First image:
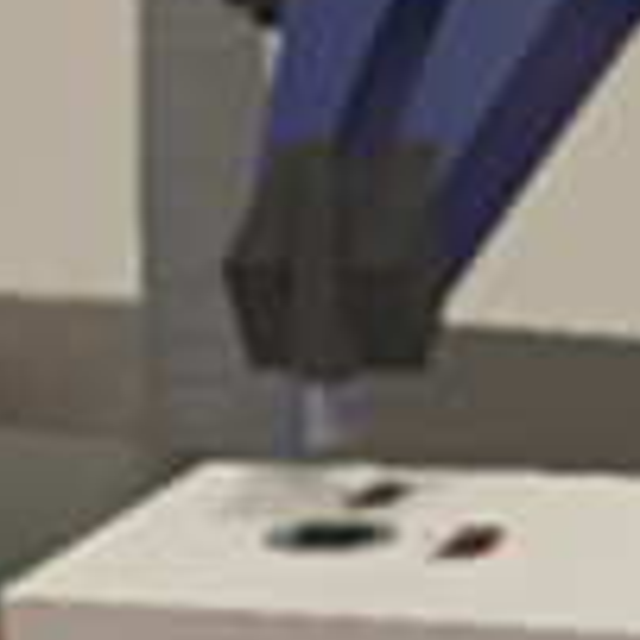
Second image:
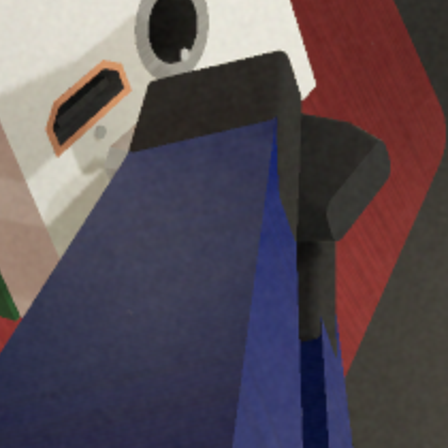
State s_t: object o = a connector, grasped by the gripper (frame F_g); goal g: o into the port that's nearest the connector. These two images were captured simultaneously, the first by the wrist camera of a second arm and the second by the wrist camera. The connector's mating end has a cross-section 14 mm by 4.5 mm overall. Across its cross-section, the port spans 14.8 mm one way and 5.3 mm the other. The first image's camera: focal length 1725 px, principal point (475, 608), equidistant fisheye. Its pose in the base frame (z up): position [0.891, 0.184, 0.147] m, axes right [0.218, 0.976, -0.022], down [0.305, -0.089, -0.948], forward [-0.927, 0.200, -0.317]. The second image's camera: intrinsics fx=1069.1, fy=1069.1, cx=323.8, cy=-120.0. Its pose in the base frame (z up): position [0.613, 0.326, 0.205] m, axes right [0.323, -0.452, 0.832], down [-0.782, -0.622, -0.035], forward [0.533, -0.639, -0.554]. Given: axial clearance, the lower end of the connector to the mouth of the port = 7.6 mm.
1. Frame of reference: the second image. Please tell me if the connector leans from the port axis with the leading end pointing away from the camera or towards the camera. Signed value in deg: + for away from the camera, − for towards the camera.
1

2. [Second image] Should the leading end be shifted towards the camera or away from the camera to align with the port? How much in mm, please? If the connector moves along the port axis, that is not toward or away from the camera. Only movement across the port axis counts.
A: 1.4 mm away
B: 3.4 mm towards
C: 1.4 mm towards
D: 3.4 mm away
B

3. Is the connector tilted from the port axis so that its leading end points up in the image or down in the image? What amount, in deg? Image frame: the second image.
up, 4°
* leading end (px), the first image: (340, 440)
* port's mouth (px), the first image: (379, 494)
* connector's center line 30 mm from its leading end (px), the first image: (328, 227)
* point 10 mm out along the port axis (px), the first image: (377, 425)
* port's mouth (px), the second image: (87, 101)
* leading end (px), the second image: (136, 138)
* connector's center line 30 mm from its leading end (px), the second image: (300, 175)
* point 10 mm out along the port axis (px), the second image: (137, 107)
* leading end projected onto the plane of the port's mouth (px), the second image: (98, 133)
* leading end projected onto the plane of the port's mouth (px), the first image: (342, 492)

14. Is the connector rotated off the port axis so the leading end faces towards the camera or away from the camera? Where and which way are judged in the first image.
towards
